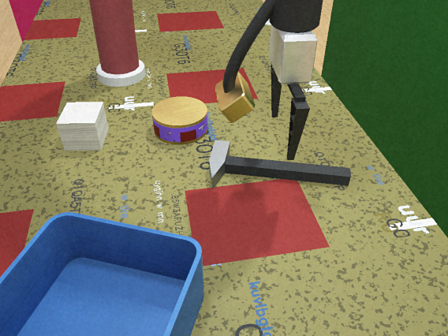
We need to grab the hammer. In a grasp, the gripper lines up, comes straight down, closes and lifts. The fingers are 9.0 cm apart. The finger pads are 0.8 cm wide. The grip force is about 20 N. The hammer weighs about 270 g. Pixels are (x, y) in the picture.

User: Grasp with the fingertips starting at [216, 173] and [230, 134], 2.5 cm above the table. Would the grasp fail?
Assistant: Yes.
